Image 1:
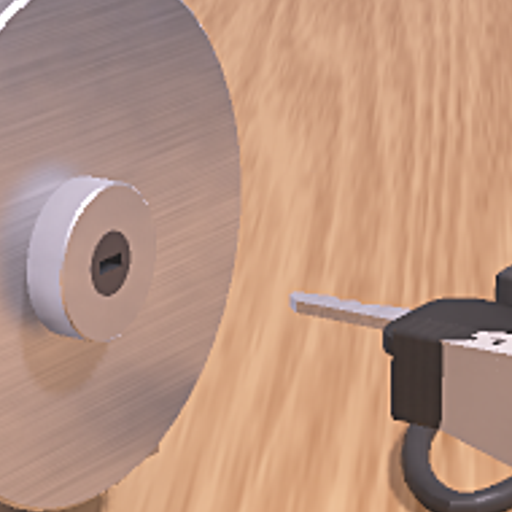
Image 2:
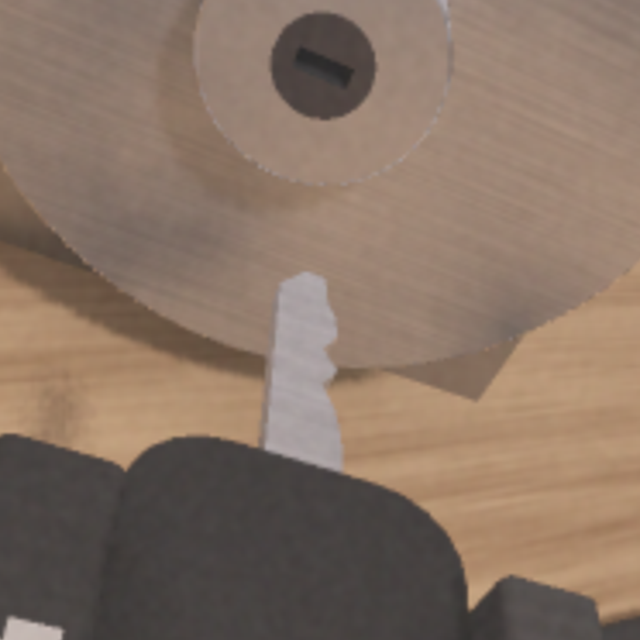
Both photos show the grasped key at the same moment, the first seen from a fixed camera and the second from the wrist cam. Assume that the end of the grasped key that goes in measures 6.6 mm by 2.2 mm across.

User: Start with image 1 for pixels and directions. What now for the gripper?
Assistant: It's lined up and straight, so guide it straight in.
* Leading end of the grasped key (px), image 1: (292, 298)
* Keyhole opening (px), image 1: (110, 263)
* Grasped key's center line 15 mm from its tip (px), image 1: (361, 312)
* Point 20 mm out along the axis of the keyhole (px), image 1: (195, 280)
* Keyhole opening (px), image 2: (323, 68)
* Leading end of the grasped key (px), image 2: (311, 284)
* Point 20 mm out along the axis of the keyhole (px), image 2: (318, 159)
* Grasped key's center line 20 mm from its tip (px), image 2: (302, 436)
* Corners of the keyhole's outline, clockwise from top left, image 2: (299, 45), (354, 69), (346, 89), (291, 66)
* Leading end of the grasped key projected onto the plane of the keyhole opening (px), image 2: (323, 67)
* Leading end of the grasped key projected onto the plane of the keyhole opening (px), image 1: (110, 263)
